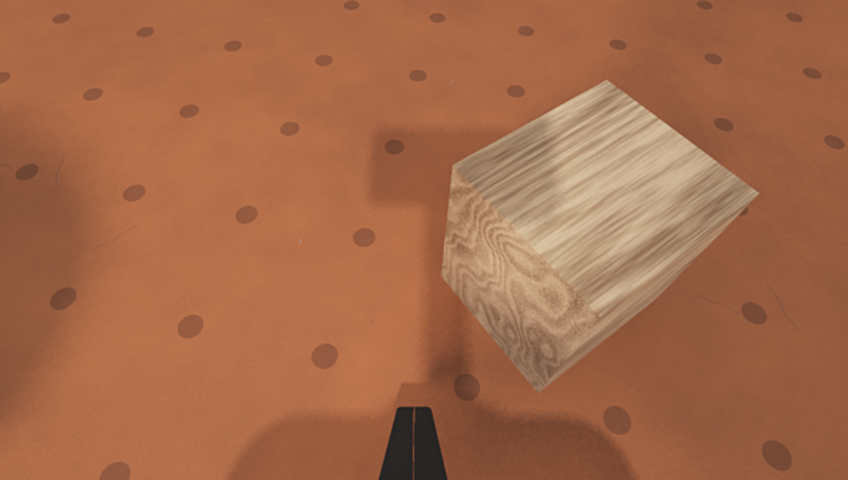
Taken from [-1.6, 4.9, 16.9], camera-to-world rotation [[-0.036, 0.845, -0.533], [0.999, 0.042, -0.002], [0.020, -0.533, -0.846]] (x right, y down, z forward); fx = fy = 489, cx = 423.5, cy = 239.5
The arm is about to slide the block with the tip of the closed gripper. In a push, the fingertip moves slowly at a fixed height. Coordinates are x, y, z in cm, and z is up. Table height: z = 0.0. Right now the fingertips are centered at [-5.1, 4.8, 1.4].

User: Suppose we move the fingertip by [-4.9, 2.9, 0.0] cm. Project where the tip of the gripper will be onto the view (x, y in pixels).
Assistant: [501, 273]

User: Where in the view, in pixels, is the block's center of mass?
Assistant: [571, 242]

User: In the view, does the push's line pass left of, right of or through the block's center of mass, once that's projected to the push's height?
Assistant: Left of it

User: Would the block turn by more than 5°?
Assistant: Yes.

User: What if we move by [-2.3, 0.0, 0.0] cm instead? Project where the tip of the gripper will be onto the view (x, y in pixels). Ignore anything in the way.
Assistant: [417, 340]
